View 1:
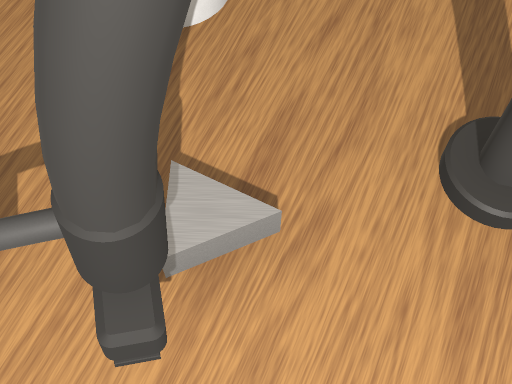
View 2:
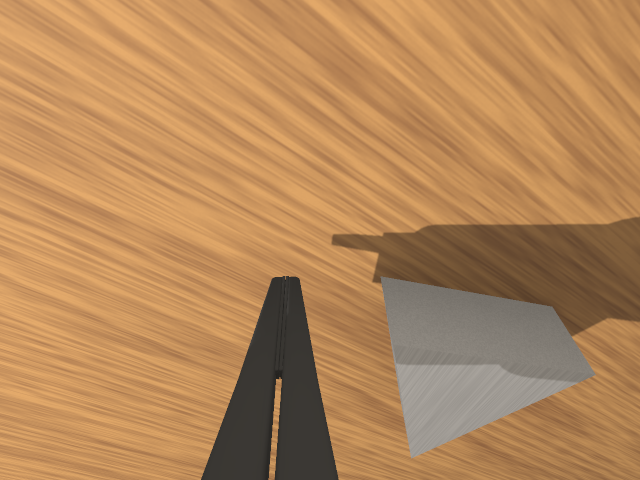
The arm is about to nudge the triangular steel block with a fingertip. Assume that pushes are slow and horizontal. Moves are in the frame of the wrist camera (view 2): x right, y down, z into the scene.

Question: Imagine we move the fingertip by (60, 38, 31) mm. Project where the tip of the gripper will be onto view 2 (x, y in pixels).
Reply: (444, 368)

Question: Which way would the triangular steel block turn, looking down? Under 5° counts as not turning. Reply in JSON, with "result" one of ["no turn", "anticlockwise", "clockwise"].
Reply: {"result": "clockwise"}
